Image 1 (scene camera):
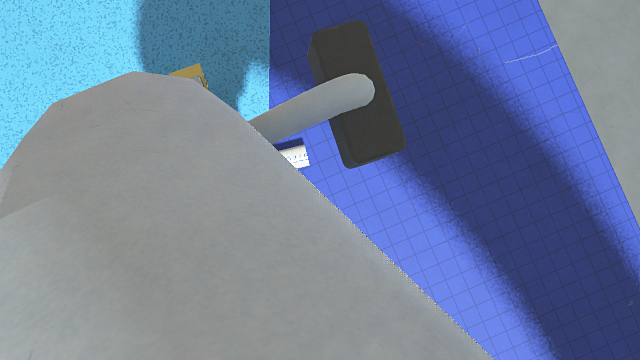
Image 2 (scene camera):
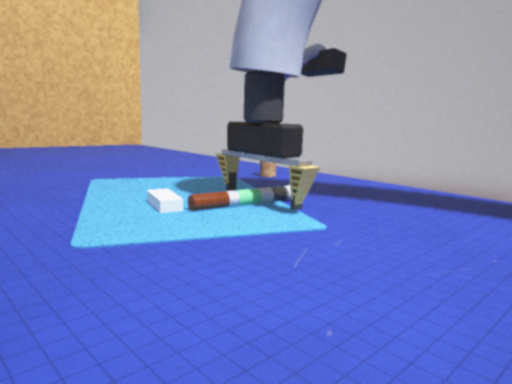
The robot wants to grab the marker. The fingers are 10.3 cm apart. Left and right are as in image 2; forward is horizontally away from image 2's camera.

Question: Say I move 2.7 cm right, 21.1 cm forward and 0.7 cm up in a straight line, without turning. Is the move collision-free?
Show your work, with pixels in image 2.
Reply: Path of the gripper's tip: (260, 198) to (275, 168)
Height above the table: 0.5 cm to 1.1 cm
After 6.0 cm, a finger hits the marker at (298, 193).
Answer: No.
